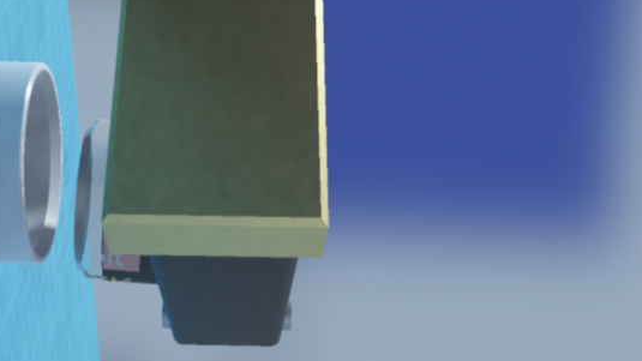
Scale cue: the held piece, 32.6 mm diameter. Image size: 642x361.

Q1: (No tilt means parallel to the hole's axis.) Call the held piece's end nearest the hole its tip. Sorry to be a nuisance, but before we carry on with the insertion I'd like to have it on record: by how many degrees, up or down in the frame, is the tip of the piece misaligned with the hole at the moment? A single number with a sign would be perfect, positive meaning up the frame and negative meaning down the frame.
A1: +3°
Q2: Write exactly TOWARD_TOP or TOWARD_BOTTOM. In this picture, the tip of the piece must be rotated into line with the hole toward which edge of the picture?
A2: TOWARD_BOTTOM
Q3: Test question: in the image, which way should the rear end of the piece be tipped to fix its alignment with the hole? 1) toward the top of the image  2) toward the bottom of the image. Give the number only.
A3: 1
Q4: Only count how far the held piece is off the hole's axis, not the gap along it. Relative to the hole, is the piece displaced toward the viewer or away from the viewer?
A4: Away from the viewer
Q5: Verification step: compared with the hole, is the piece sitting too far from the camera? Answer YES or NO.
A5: YES
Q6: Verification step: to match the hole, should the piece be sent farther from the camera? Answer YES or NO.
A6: NO
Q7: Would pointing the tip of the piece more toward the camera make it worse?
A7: Yes
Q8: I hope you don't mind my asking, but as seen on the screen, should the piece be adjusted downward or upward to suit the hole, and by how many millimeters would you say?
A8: Upward, 6.7 mm
